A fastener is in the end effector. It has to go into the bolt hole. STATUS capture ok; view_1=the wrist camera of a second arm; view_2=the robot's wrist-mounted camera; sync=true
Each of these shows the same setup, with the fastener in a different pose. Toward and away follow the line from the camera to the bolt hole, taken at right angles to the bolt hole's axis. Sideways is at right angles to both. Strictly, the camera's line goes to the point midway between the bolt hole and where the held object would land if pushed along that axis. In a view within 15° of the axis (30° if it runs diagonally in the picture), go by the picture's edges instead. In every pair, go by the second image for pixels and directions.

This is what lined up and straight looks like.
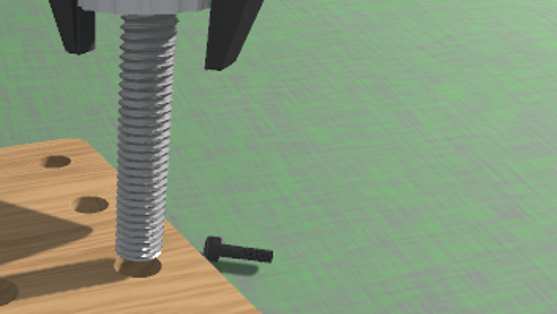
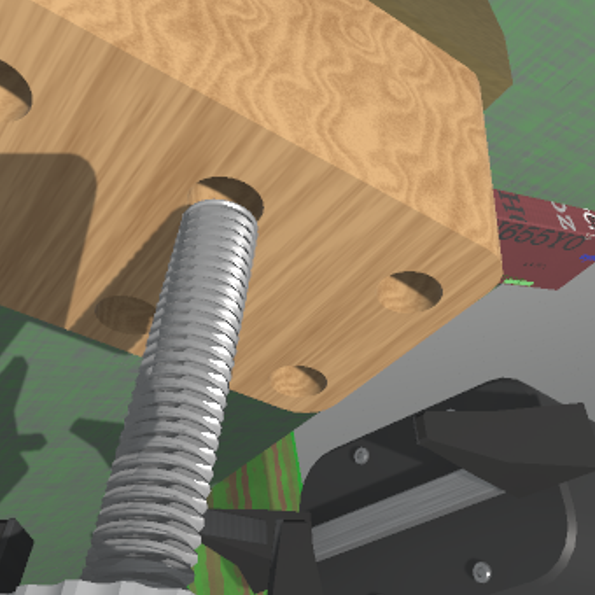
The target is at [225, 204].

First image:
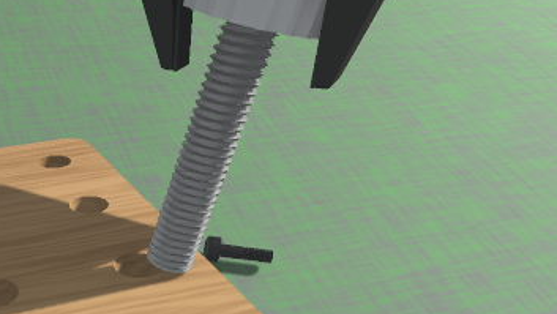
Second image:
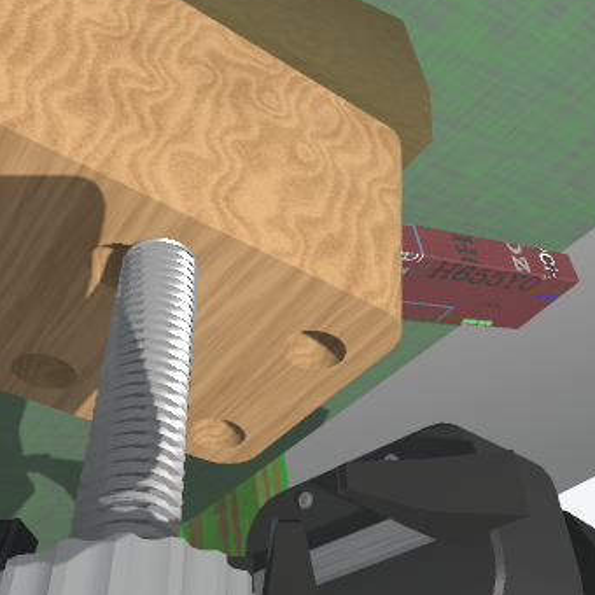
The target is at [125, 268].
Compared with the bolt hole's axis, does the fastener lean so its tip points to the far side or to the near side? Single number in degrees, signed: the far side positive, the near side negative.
12
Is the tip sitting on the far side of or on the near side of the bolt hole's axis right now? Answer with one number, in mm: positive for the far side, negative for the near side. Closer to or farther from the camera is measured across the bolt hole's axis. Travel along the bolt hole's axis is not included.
-5.6
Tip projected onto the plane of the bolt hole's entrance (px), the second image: [163, 256]
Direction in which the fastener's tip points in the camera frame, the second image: [-0.18, -0.54, 0.82]

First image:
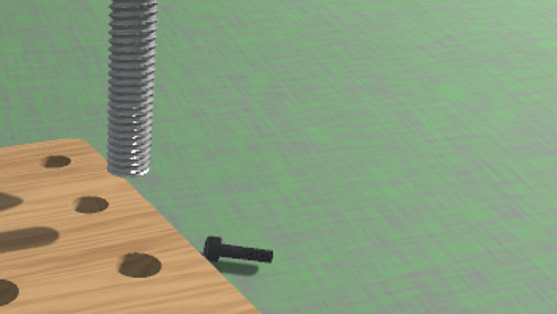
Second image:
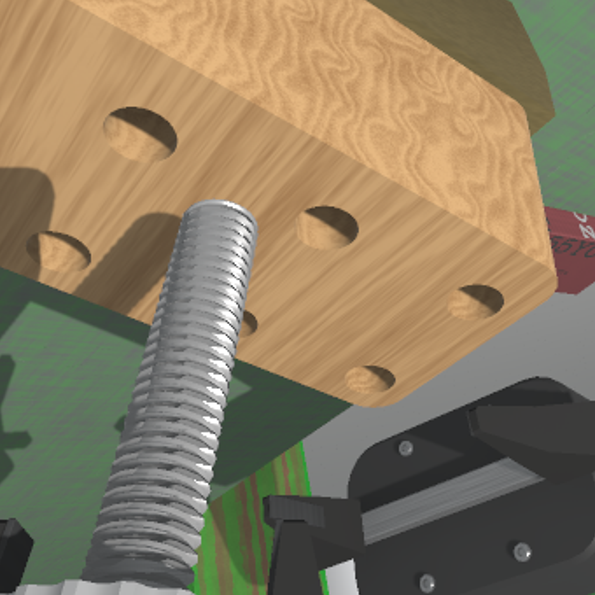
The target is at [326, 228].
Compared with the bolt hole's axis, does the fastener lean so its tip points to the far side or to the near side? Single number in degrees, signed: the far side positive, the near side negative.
0
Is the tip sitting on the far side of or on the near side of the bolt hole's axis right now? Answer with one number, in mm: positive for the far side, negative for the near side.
-15.2
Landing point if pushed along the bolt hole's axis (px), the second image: [237, 154]
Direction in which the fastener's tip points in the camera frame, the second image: [0.00, -0.69, 0.72]

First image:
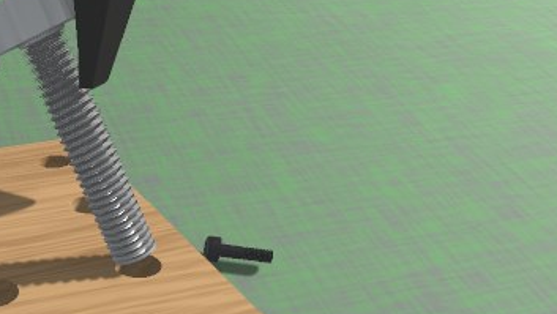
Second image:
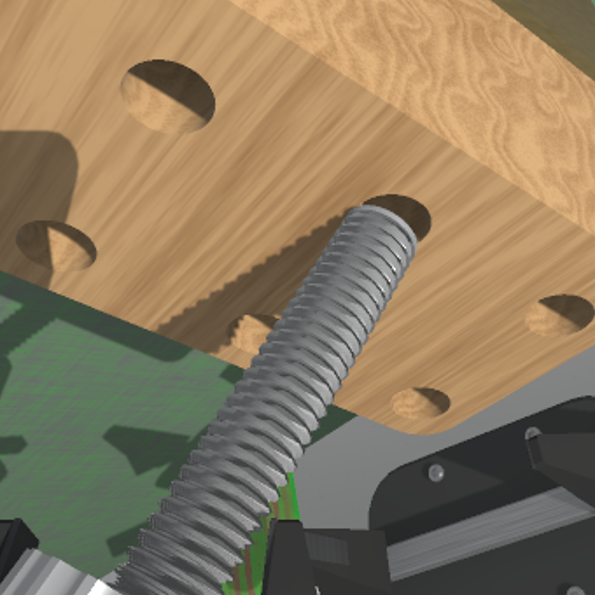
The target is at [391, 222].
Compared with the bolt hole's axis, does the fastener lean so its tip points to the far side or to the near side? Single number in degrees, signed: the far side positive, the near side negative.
-5
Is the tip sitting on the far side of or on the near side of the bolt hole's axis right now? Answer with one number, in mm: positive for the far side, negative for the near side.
-0.7
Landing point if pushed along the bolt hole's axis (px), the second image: [383, 219]
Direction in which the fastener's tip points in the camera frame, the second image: [0.42, -0.68, 0.61]

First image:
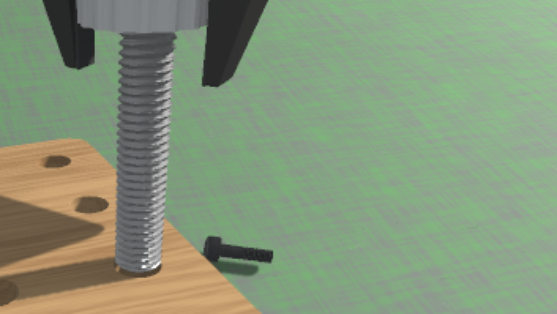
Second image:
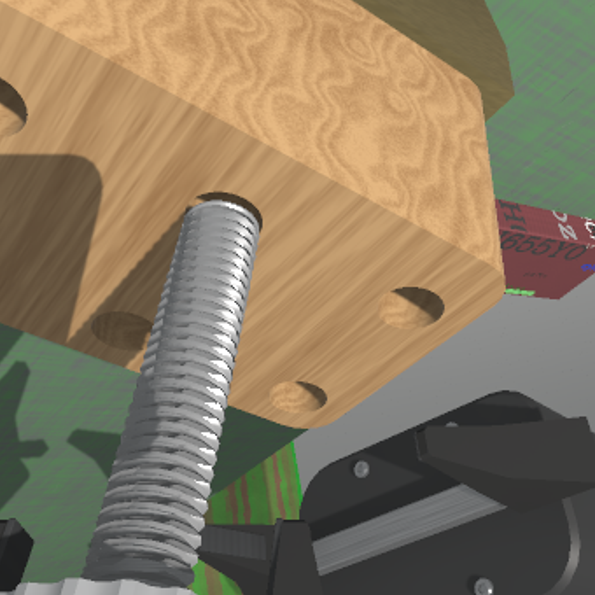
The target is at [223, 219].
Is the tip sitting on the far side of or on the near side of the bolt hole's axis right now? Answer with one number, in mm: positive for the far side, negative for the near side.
0.0
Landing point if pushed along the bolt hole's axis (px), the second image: [223, 219]
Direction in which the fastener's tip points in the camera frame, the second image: [0.00, -0.69, 0.72]

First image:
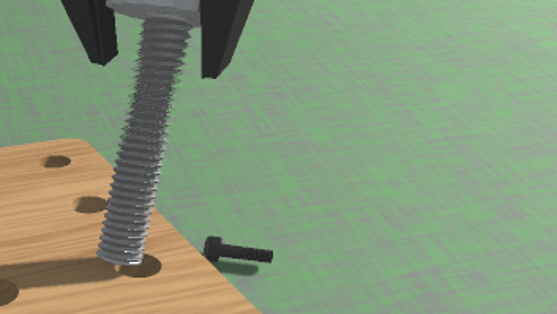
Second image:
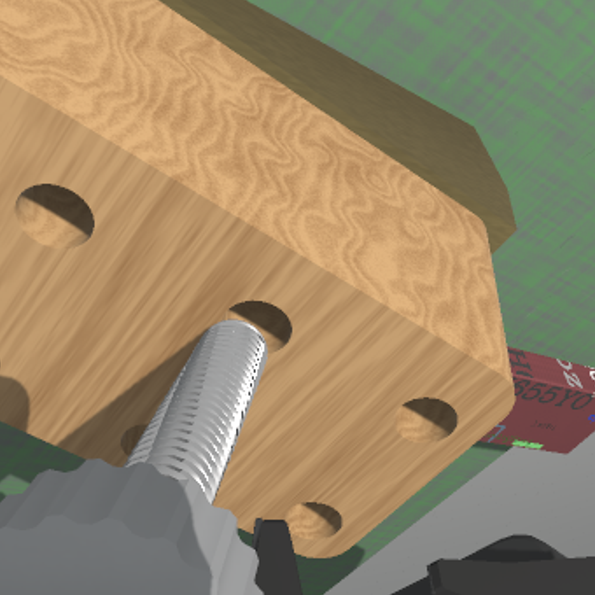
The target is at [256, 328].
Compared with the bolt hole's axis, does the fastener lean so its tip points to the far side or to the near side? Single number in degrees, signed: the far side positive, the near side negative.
18
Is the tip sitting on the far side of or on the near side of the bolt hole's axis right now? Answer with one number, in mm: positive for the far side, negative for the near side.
4.0
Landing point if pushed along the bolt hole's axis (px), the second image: [236, 341]
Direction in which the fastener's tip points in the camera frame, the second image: [-0.02, -0.21, 0.98]
